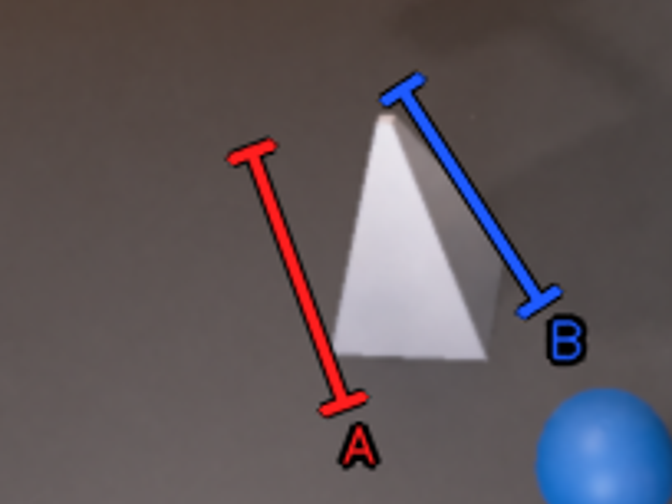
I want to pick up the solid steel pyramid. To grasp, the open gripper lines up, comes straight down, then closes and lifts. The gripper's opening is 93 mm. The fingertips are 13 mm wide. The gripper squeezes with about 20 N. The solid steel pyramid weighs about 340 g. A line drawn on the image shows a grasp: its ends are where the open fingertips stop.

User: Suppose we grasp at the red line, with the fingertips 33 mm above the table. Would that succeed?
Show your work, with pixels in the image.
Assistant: Open fingertips: [251, 152] and [343, 403]
Way in: clear.
Between the pads: nothing. They close 9 mm to the side of it.
Answer: No.
